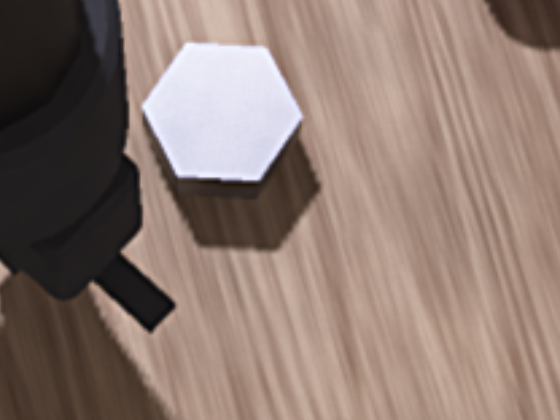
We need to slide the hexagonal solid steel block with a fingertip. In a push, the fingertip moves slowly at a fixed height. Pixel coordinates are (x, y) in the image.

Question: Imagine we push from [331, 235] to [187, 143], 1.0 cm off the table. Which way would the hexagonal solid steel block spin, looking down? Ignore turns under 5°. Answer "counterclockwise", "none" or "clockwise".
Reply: clockwise
